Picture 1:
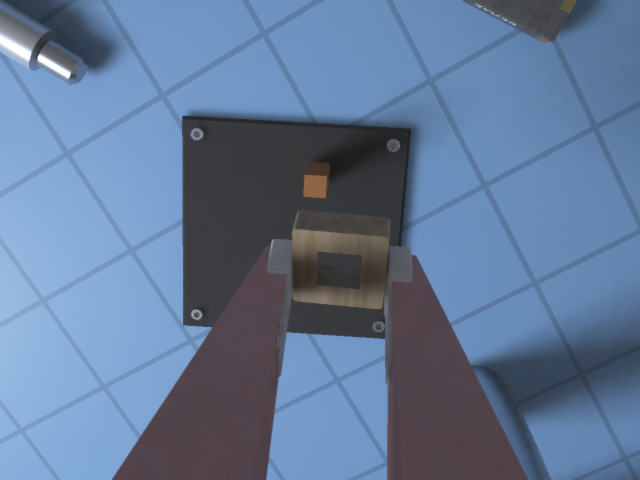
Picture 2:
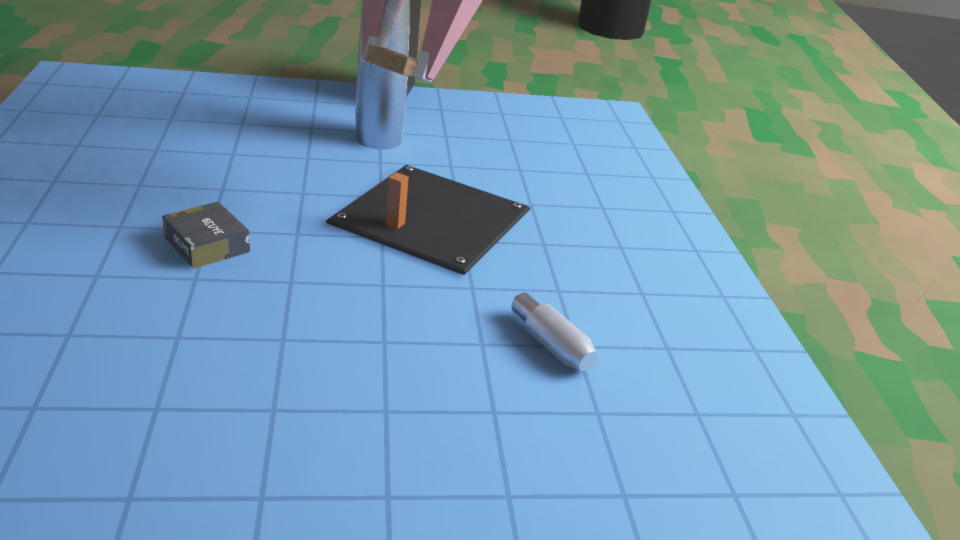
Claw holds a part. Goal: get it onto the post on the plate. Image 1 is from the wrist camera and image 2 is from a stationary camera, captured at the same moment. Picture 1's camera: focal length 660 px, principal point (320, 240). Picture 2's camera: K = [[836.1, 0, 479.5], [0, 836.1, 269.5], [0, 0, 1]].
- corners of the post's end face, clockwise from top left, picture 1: (304, 174), (326, 176), (325, 198), (303, 196)
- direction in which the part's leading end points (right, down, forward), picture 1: [0.12, -0.60, 0.79]
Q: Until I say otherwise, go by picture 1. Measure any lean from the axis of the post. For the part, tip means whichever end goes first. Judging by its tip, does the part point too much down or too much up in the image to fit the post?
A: up
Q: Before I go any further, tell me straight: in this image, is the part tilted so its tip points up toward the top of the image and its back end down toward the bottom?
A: Yes
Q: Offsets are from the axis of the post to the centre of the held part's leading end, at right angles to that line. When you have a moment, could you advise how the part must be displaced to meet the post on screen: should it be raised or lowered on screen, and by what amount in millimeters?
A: Raised, 5 mm
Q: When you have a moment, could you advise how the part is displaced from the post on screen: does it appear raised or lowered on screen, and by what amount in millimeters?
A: Lowered, 5 mm
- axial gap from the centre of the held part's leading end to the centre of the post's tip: 49 mm
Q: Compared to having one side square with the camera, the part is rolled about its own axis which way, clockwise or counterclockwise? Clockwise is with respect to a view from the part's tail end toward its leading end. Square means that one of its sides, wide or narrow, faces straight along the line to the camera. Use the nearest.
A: counterclockwise
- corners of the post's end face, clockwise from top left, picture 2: (388, 177), (396, 172), (408, 176), (401, 181)
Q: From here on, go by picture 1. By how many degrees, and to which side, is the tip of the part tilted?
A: 4.4° to the right
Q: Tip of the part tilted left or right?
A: Right
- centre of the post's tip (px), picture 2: (398, 177)
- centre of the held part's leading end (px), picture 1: (342, 249)
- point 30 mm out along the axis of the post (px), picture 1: (308, 208)
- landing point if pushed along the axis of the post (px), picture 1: (344, 204)
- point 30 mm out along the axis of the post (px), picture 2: (402, 117)
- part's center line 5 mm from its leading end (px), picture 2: (397, 59)
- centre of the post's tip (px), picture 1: (315, 186)
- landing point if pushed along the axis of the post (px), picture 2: (387, 167)
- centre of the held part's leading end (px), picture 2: (393, 70)
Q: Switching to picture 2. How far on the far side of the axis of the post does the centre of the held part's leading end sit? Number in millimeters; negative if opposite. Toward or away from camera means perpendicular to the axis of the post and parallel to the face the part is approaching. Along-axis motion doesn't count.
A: 9
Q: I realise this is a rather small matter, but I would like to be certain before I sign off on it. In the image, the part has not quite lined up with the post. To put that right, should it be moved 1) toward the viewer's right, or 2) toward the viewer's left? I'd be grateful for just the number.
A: 1
